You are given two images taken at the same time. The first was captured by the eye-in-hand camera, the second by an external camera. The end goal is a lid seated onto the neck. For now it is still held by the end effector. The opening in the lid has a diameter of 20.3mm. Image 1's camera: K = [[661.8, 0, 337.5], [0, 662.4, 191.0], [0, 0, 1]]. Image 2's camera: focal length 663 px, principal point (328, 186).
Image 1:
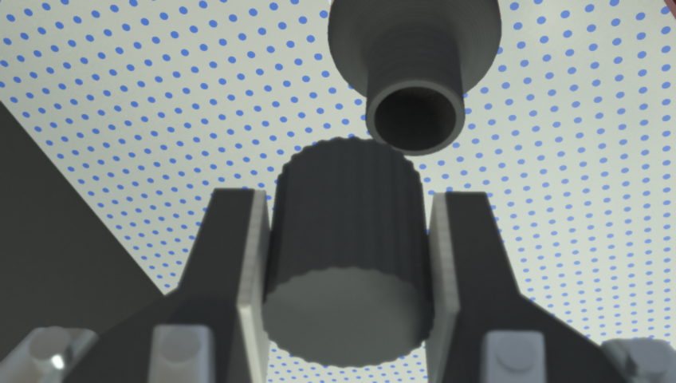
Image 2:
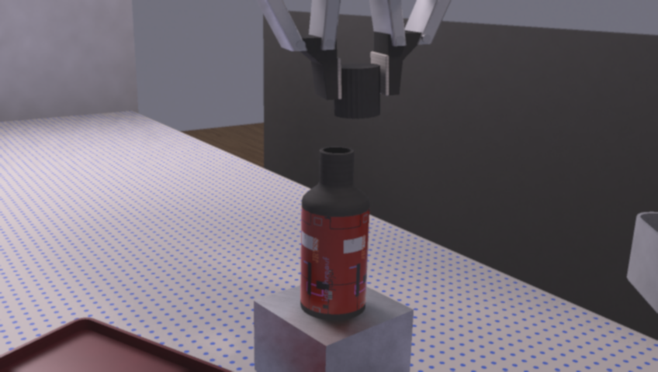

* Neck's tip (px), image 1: (414, 120)
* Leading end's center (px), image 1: (349, 192)
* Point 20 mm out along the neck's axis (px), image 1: (416, 193)
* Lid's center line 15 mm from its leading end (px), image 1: (348, 260)
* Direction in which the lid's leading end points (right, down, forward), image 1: [0.02, -0.70, 0.71]
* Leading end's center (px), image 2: (357, 114)
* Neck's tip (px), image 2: (337, 150)
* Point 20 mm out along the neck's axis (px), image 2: (337, 114)
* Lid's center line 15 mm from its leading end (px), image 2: (356, 87)
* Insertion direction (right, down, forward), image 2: [-0.02, 0.96, 0.28]
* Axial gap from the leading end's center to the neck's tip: 19.6 mm
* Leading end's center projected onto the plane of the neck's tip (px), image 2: (356, 148)
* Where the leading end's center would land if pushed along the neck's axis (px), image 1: (355, 121)
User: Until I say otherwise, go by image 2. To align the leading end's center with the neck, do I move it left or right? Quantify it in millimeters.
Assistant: 10.5 mm left
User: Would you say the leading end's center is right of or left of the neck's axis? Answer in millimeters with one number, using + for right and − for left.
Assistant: 10.5
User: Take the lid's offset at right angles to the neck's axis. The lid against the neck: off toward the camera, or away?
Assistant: away
